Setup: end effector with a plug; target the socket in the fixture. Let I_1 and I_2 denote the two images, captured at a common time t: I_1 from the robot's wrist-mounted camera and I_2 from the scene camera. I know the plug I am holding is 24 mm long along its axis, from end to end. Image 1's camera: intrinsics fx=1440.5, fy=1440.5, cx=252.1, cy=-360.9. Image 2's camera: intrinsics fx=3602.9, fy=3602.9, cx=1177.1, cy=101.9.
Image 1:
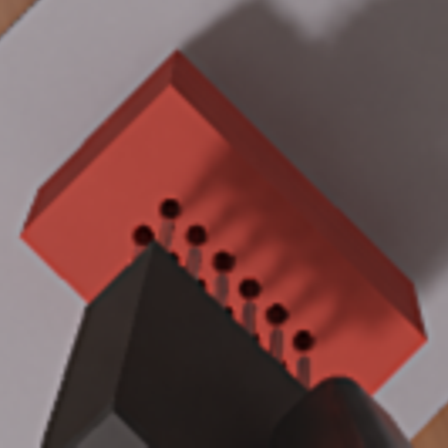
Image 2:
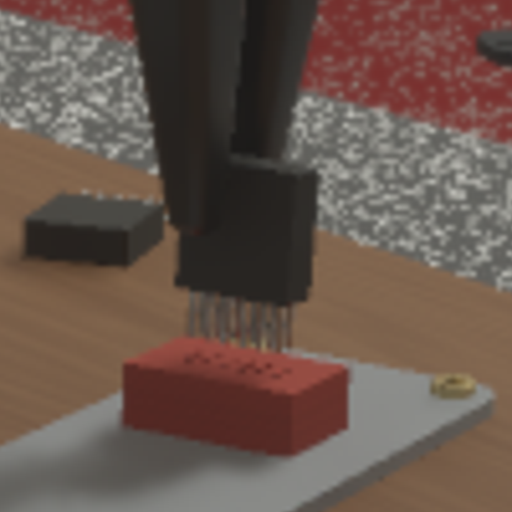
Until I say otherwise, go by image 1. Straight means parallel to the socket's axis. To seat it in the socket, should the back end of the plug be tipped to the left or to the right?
right
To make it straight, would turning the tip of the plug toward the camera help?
No
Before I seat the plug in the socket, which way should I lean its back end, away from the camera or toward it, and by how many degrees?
Toward the camera, by 3.1 degrees.
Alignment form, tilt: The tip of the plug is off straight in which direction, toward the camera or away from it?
The tip is off straight by 3.1° toward the camera.
